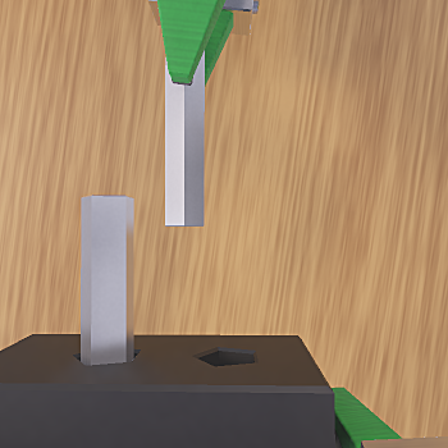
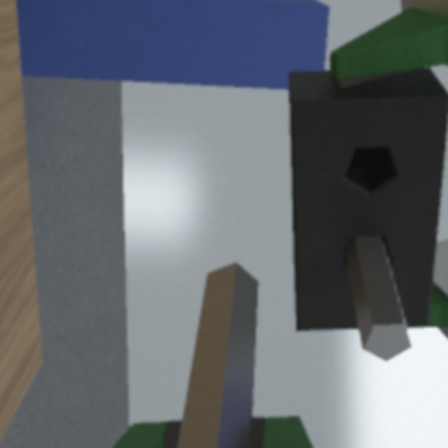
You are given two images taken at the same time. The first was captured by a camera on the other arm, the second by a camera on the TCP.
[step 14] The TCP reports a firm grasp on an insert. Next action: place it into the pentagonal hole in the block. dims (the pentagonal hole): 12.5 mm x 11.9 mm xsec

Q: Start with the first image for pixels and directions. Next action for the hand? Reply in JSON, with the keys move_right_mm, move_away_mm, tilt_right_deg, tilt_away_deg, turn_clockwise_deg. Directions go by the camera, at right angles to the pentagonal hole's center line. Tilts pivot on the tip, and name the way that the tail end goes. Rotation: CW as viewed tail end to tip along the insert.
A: {"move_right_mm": 9.8, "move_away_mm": -32.8, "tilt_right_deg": 0, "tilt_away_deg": 0, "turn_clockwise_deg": 22}

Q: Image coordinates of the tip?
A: (184, 226)

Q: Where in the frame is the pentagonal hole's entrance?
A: (227, 356)

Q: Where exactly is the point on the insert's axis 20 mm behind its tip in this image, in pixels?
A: (185, 153)

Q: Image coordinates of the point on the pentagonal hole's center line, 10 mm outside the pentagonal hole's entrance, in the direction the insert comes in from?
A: (227, 306)

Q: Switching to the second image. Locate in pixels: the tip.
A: (231, 283)

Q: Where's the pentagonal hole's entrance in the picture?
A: (371, 169)

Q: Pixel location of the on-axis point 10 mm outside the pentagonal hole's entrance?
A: (377, 189)

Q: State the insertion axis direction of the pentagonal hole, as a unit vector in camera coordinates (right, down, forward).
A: [-0.04, -0.46, 0.89]

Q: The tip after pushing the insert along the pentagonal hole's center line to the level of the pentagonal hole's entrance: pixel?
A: (238, 218)

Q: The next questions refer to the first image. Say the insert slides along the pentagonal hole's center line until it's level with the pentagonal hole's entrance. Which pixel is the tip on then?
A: (185, 322)
